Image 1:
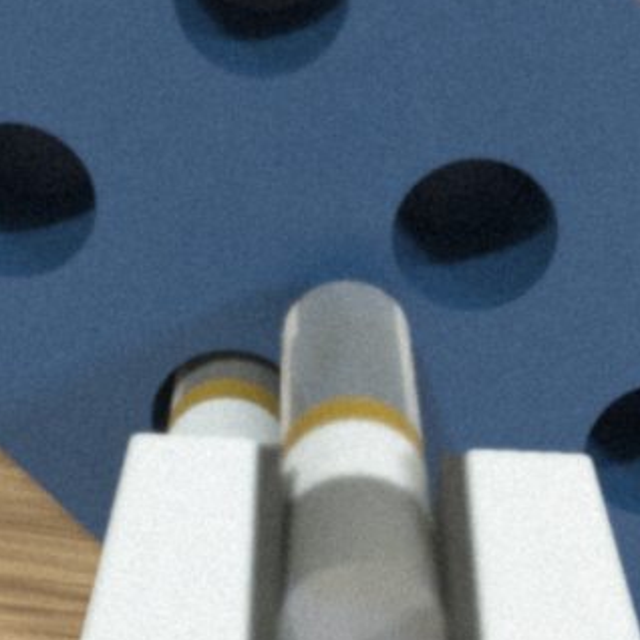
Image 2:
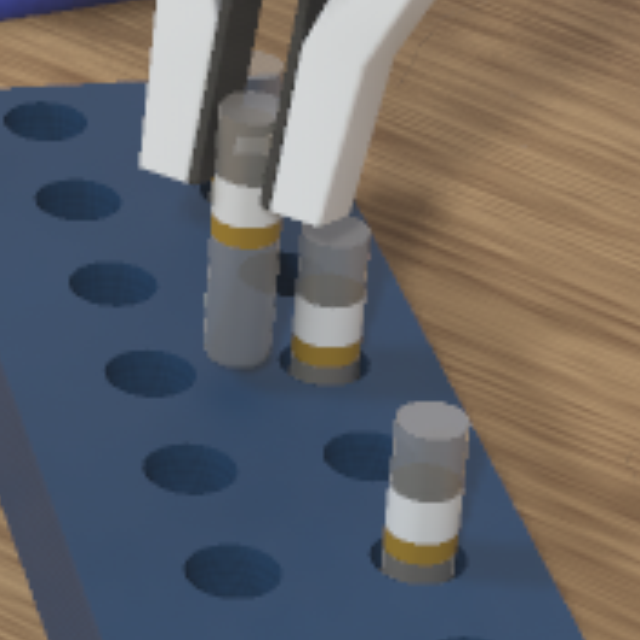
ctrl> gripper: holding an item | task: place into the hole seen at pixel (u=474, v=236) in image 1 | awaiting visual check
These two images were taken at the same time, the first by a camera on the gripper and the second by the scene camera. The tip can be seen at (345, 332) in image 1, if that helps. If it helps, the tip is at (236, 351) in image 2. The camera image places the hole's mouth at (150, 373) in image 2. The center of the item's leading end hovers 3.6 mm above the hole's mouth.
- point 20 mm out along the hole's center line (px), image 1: (501, 357)
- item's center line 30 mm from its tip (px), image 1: (356, 550)
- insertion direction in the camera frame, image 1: [0.01, -0.46, 0.89]
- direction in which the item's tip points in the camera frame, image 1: [0.01, -0.45, 0.89]
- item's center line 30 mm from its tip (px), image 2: (250, 162)
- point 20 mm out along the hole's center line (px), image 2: (158, 248)
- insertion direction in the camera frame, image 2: [-0.06, 0.86, 0.50]
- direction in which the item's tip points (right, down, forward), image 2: [-0.05, 0.86, 0.51]
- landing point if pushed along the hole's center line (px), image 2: (235, 373)
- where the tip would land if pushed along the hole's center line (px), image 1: (344, 311)
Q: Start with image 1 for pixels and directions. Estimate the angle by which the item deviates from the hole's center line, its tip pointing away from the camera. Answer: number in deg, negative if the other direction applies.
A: 0
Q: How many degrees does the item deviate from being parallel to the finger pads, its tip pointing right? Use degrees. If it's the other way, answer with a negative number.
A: 0
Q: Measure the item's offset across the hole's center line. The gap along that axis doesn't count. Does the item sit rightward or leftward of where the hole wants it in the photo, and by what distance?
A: Leftward, 11 mm
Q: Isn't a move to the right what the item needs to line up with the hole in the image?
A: Yes
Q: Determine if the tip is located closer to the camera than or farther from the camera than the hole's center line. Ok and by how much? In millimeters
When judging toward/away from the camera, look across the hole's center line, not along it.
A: farther, 5 mm
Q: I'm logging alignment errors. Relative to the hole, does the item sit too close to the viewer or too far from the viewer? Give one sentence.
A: It sits too far from the viewer.
